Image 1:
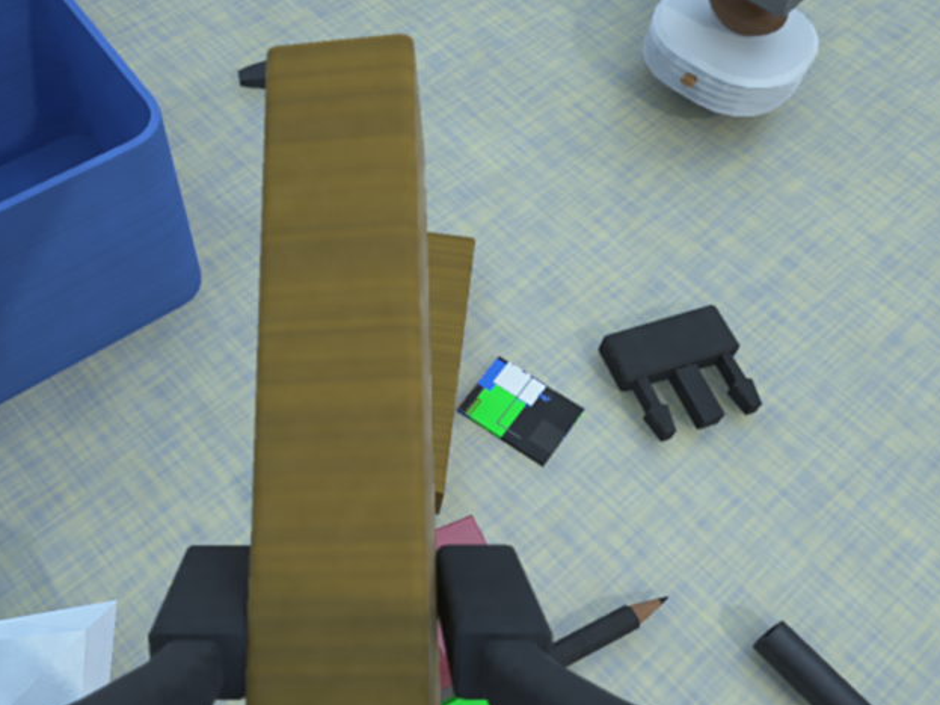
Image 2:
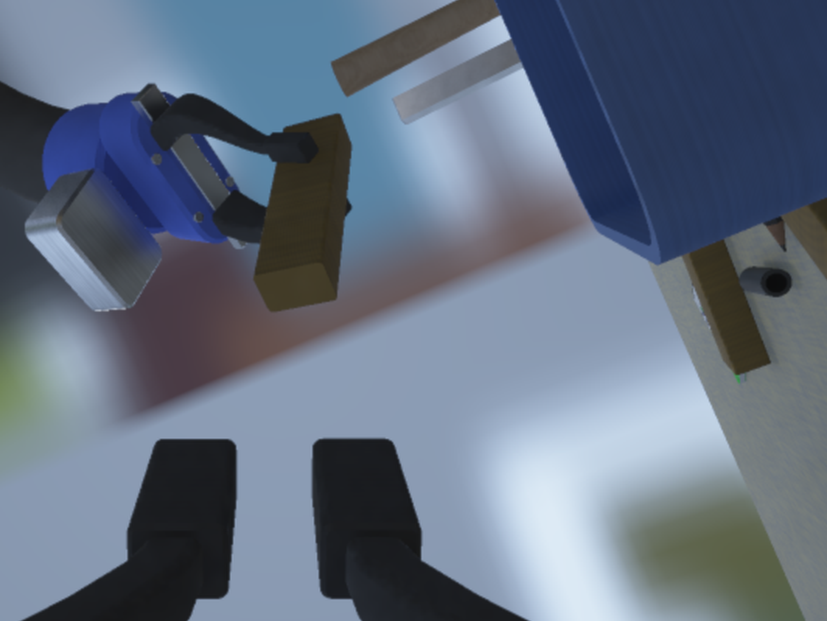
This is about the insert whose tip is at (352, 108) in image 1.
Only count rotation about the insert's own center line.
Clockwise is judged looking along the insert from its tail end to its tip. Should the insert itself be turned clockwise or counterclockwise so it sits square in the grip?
Clockwise
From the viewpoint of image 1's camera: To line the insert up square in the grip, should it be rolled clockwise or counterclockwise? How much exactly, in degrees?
Clockwise, 8°
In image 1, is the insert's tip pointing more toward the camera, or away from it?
Away
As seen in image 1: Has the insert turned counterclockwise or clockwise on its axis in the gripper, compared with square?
Counterclockwise
